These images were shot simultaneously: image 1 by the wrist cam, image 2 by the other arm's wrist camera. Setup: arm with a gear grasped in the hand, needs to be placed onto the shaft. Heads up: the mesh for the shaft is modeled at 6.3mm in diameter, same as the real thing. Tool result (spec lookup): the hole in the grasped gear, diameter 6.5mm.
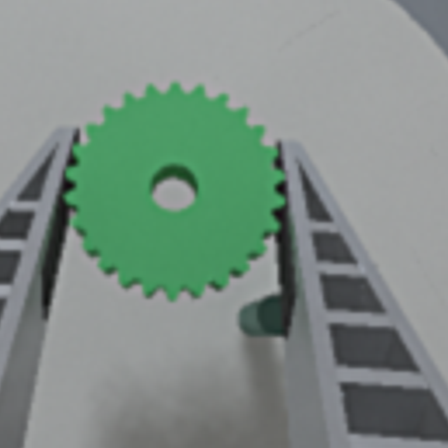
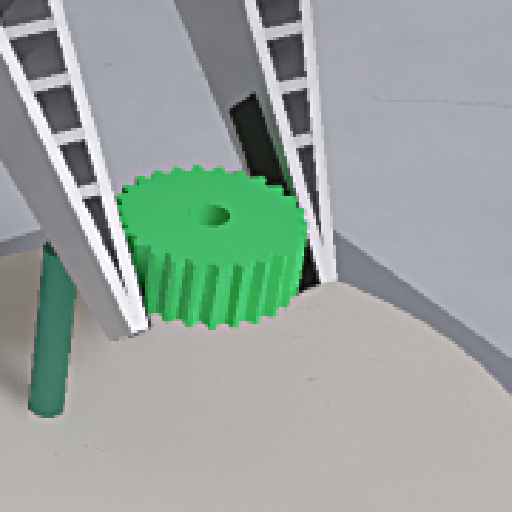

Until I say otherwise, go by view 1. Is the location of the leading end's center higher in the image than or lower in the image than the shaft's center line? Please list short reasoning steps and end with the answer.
Leading end at (173, 200), shaft at (277, 314)
Gap along the axis ≈ 0.1 mm
Pushed straight on, it lands at (173, 200)
Its miss has a component of 114.8 px toward the top of the picture
Scale that way ≈ 6.68 px/mm
Offset = 114.8 / 6.68 = 17.2 mm
Answer: Higher
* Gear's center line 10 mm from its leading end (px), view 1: (174, 189)
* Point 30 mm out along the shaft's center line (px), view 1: (312, 307)
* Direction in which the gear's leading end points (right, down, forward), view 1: [0.05, 0.19, 0.98]
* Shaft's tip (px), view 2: (62, 247)
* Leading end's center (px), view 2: (200, 274)
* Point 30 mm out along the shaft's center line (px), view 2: (77, 91)
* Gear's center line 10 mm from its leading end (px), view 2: (207, 223)
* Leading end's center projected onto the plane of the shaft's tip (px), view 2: (200, 275)
